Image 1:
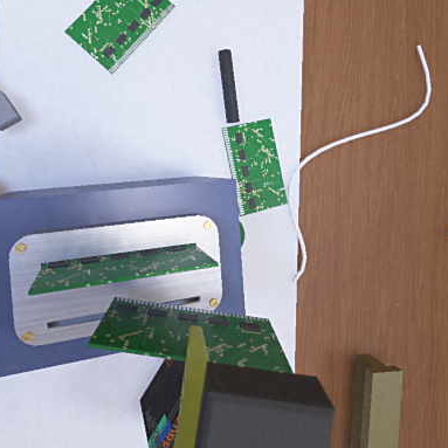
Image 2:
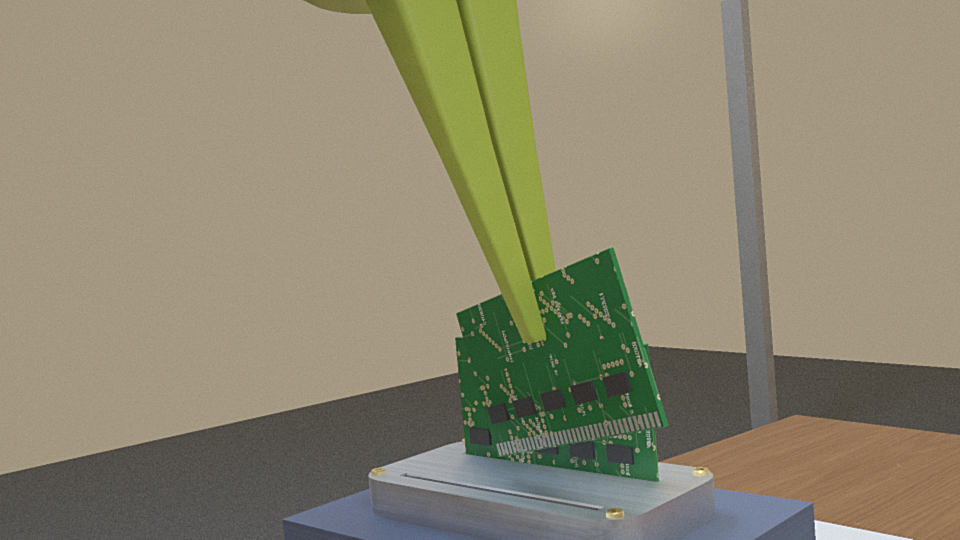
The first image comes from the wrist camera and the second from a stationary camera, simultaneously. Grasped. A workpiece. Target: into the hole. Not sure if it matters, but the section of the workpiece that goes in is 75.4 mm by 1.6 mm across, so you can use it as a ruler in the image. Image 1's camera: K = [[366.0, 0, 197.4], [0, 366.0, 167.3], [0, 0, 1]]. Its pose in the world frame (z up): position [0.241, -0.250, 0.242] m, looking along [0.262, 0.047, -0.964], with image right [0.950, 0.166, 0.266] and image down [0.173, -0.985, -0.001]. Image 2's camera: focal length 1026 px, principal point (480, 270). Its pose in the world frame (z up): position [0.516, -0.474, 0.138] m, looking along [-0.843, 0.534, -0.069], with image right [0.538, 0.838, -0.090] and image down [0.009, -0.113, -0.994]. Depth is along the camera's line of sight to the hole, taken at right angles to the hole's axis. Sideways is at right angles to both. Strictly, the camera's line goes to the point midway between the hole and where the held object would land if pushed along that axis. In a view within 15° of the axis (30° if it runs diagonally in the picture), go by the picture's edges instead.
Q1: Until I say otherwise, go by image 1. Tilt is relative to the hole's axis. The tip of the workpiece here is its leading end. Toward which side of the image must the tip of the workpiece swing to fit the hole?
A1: Left

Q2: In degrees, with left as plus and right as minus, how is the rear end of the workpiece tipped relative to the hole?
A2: +14°

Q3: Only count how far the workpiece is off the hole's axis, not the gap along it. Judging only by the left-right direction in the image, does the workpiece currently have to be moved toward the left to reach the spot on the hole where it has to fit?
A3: Yes

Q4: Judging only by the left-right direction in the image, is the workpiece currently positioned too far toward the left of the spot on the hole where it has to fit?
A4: No

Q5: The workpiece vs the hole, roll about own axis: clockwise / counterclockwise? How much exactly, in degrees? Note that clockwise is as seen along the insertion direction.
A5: 12° clockwise
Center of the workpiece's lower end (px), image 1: (191, 309)
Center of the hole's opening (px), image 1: (127, 311)
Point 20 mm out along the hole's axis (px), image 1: (131, 328)
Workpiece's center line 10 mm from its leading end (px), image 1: (191, 318)
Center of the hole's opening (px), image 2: (493, 489)
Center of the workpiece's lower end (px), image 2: (573, 443)
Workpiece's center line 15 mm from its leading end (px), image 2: (557, 389)
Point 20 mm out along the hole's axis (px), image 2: (486, 422)
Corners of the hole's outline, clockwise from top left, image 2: (403, 475), (408, 473), (599, 506), (593, 509)
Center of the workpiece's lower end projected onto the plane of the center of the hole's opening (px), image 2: (578, 501)
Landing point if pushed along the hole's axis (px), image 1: (184, 297)

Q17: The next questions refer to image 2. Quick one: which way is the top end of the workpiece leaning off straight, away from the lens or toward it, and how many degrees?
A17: Away from the lens, 10°

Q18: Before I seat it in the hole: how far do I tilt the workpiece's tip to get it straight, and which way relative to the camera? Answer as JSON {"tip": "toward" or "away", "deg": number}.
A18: {"tip": "away", "deg": 10}
